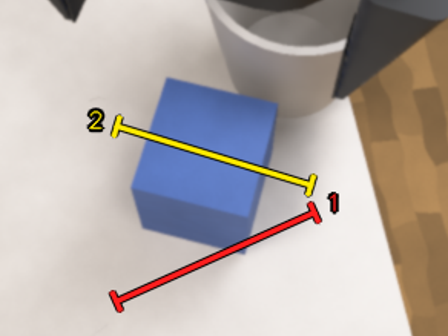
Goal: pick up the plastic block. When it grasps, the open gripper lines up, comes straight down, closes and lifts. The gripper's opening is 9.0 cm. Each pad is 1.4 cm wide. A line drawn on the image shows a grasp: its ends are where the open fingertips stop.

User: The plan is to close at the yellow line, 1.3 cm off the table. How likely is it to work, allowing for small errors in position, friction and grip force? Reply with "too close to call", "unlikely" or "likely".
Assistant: likely
